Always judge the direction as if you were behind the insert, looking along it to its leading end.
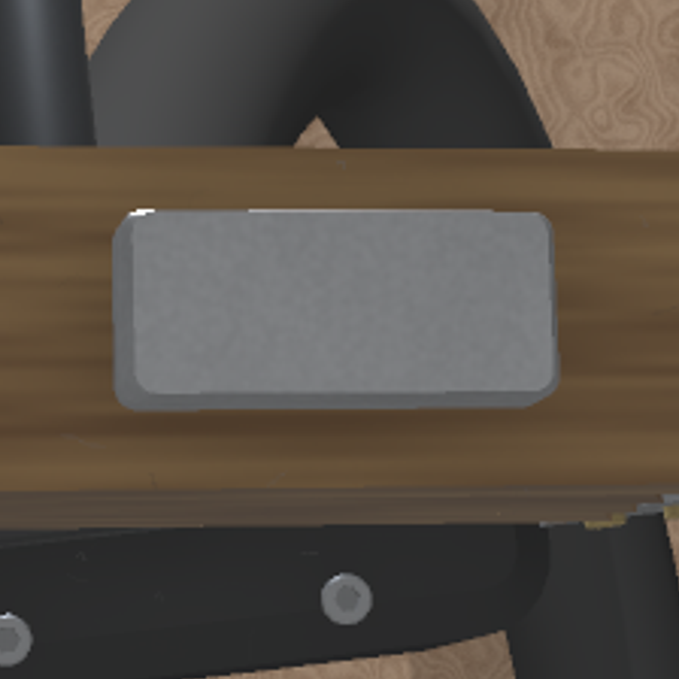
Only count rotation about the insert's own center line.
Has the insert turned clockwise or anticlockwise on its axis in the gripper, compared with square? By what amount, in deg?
Anticlockwise, 6°

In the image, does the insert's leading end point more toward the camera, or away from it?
Toward
